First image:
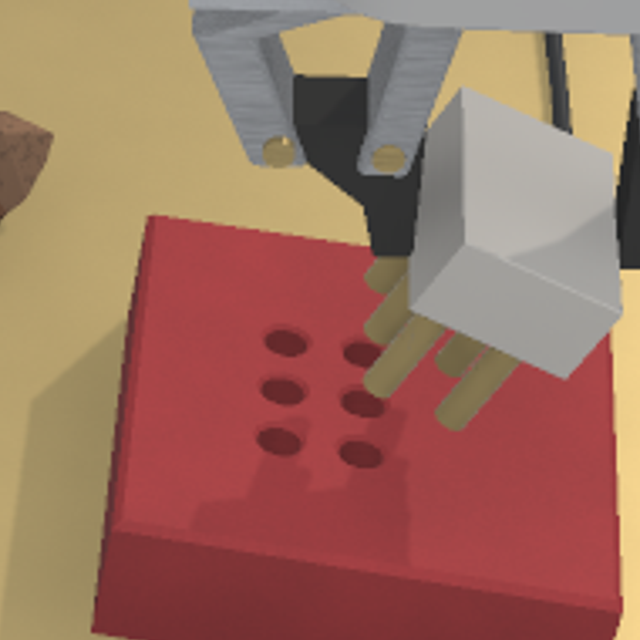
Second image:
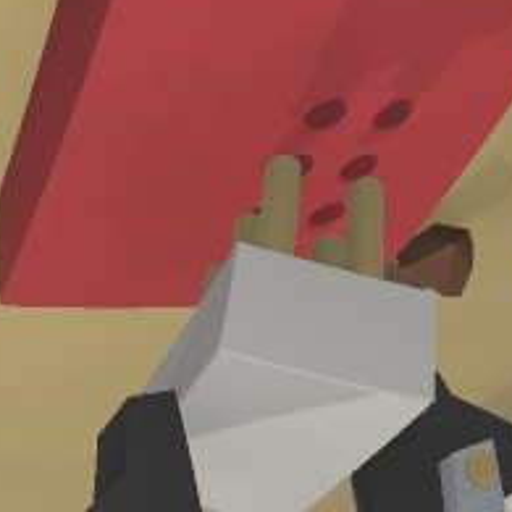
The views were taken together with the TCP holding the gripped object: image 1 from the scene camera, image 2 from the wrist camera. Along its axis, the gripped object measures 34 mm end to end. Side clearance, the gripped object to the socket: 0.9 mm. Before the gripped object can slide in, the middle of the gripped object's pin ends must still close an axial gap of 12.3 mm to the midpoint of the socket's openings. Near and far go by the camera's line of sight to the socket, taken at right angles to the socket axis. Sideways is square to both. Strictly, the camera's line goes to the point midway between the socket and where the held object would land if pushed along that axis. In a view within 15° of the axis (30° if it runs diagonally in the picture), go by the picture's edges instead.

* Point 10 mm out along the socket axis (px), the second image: [346, 225]
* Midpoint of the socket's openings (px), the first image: [323, 394]
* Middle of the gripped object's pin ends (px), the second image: [290, 235]

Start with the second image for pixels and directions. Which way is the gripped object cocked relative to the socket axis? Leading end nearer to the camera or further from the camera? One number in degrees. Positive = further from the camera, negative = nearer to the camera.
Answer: 13

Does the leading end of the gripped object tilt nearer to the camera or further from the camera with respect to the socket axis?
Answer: Further

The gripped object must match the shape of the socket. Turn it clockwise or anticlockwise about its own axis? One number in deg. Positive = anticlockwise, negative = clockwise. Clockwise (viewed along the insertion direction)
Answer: -1
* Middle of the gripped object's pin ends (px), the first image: [413, 349]
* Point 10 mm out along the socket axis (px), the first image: [335, 343]
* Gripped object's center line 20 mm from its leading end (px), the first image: [488, 260]
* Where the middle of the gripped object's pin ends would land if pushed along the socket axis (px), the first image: [396, 412]
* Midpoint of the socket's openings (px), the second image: [328, 171]
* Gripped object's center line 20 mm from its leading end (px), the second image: [274, 357]

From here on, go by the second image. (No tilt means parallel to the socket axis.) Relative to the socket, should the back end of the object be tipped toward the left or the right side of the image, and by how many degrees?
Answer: Toward the right side, 16 degrees
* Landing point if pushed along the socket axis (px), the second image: [270, 165]

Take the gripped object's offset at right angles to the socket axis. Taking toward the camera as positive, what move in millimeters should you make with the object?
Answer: -7.6 mm

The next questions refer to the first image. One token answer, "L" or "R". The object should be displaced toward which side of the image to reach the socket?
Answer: L

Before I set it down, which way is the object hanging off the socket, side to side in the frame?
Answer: Right
